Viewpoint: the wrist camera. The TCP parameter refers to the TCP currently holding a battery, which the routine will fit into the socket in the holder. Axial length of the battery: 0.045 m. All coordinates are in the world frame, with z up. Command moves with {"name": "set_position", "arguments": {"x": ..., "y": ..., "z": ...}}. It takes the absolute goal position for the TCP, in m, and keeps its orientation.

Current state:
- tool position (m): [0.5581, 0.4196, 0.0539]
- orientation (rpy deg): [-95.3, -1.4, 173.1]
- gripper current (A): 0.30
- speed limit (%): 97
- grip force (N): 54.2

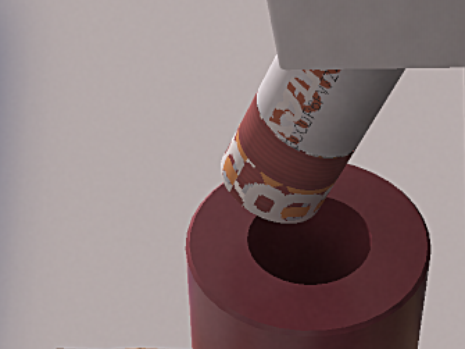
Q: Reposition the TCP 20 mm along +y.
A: {"name": "set_position", "arguments": {"x": 0.5581, "y": 0.4396, "z": 0.0539}}
